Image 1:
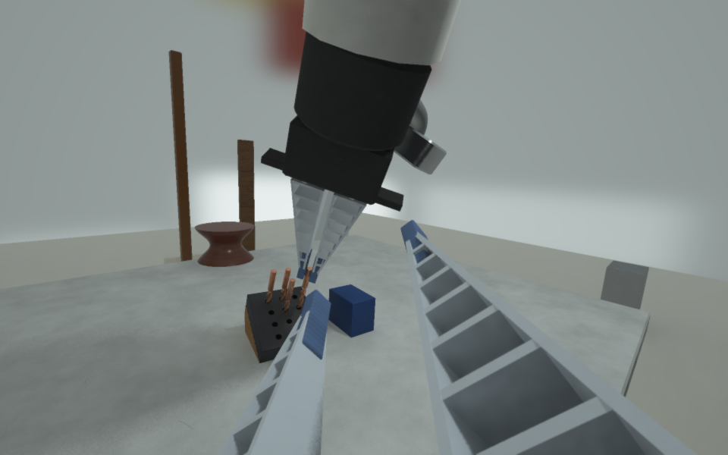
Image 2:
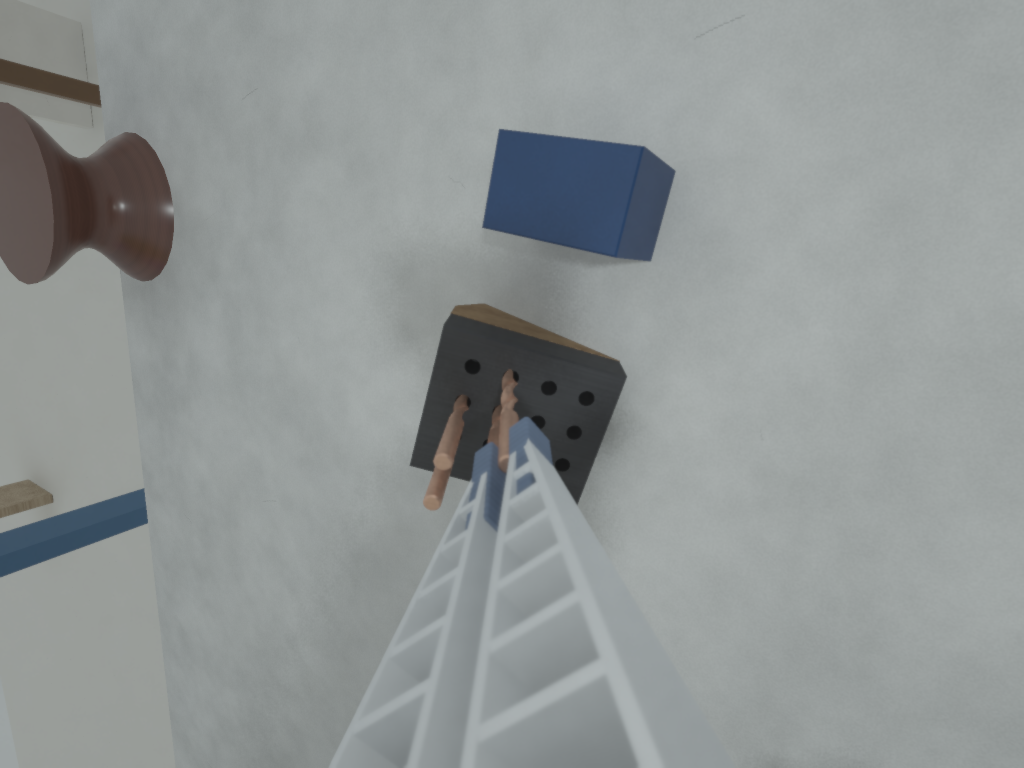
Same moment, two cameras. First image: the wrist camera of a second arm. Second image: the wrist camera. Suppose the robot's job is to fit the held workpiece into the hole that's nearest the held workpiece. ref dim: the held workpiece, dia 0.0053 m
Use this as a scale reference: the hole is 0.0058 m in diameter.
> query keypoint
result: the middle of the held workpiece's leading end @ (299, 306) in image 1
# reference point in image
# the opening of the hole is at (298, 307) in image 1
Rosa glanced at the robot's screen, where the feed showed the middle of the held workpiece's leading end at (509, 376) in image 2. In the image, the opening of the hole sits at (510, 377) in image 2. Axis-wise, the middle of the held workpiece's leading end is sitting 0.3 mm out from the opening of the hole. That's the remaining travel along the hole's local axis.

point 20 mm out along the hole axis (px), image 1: (302, 294)
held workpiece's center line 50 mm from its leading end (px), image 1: (307, 275)
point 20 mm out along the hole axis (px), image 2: (508, 398)
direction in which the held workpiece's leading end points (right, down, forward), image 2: [0.00, -0.38, 0.92]
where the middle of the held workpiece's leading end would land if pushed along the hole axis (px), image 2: (509, 375)
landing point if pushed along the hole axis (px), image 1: (299, 306)

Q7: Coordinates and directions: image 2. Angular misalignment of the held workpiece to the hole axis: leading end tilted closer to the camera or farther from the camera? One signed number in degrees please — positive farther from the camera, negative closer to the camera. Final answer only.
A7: -1.9

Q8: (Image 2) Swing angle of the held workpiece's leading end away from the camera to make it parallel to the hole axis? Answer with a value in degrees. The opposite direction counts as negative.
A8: 1.9

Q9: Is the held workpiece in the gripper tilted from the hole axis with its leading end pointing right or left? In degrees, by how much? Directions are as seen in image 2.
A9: left, 2.4°

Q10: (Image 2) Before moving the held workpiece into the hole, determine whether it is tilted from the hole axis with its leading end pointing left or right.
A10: left

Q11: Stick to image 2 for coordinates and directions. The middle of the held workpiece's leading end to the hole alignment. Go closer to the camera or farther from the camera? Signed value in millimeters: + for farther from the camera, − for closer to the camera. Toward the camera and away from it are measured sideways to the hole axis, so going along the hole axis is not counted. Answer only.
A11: 1
